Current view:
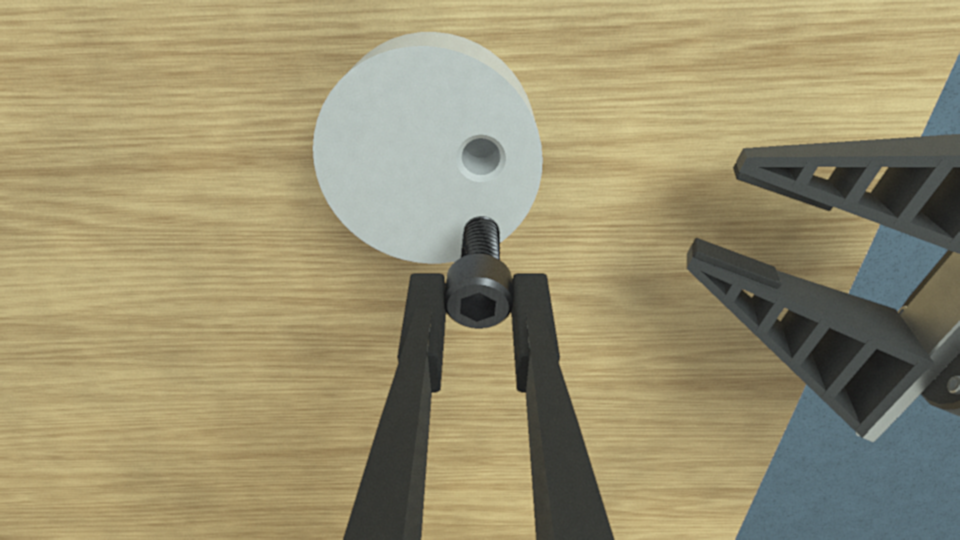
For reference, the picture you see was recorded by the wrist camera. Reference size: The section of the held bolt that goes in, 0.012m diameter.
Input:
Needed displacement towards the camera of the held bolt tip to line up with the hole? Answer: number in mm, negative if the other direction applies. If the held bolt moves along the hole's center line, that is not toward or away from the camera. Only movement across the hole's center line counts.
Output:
20.2
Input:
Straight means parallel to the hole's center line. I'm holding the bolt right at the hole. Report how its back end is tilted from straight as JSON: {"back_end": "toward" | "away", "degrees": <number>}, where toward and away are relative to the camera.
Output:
{"back_end": "away", "degrees": 6}
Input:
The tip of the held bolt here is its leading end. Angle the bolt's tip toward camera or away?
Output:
away
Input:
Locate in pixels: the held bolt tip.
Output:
(481, 230)
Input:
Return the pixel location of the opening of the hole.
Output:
(481, 158)
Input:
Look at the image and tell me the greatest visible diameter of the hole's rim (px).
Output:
39
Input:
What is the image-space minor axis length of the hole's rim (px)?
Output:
37
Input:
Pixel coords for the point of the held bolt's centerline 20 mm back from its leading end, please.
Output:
(479, 270)
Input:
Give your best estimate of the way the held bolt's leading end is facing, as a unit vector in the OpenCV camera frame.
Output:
[0.03, -0.62, 0.78]
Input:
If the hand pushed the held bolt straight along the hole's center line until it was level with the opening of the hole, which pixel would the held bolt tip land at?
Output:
(481, 216)
